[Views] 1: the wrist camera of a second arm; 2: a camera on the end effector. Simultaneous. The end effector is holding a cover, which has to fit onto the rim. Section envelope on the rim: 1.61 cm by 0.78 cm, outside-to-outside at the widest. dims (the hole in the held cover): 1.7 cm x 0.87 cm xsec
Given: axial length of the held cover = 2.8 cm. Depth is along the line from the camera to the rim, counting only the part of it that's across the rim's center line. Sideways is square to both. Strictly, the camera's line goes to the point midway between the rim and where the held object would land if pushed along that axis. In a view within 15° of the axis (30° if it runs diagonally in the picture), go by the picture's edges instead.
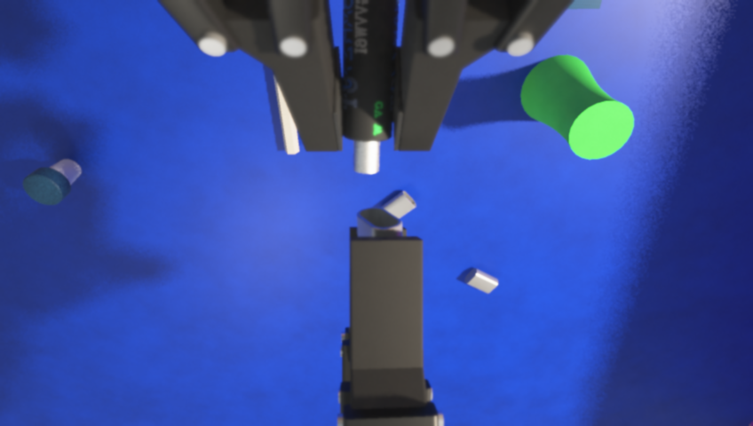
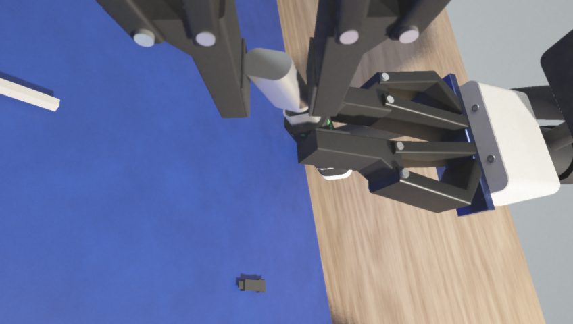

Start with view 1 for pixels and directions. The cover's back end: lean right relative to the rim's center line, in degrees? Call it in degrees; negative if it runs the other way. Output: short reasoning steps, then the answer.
Leading end at [378, 217]
10 mm back along its center line: [379, 244]
If it were straight, that would be at [377, 244]
The difference has a component of 2.4 px right
At about 2.96 px/mm, that's 2.4 / 2.96 = 0.8 mm
Its back end leans asin(0.8 / 10) = 5° that way, so its leading end points left
So: +5
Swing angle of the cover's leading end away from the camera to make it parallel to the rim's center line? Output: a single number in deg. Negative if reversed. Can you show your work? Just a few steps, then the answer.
Leading end at [378, 217]
10 mm back along its center line: [379, 244]
If it were straight, that would be at [377, 244]
The difference has a component of 0.2 px farther from the camera
At about 1.35 px/mm, that's 0.2 / 1.35 = 0.1 mm
Its back end leans asin(0.1 / 10) = 1° that way, so its leading end points closer to the camera
So: +1
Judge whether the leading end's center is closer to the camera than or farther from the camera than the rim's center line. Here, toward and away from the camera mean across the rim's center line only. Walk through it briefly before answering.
View 1: leading end at [378, 217], rim at [365, 165]
View 2: leading end at [291, 98], rim at [299, 108]
Let g be the gap along the axis, d the offset away from view 1's camera, and s the offset to the right in view 1
s ≈ 4.8 mm
In view 1 it looks 16.7 mm out along the axis: 0.96 g - 0.28 d + 0.01 s = 16.7
In view 2 it looks -0.6 mm across the axis (right is positive): -0.93 d - 0.36 s = -0.6
Solving: g = 17.0 mm, d = -1.2 mm
So: Closer
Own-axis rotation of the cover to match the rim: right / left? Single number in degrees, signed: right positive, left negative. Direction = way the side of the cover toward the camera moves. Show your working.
Across its leading end, its midline runs from [364, 221] to [392, 213]
Matched to the rim, that would run from [362, 218] to [394, 216]
So it's rolled about 25° right
So: -25
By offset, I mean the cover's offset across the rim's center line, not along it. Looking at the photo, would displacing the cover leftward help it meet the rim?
Yes
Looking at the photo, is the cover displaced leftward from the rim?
No
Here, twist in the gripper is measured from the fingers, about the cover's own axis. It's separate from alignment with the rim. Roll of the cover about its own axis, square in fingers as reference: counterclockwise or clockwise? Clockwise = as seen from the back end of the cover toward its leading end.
Clockwise
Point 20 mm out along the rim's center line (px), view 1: [363, 223]
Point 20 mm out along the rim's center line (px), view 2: [285, 85]
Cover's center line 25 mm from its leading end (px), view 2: [268, 67]
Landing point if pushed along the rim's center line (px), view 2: [302, 116]
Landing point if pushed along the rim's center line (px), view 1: [380, 167]
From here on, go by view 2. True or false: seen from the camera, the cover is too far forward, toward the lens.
True
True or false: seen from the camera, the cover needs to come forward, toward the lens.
False
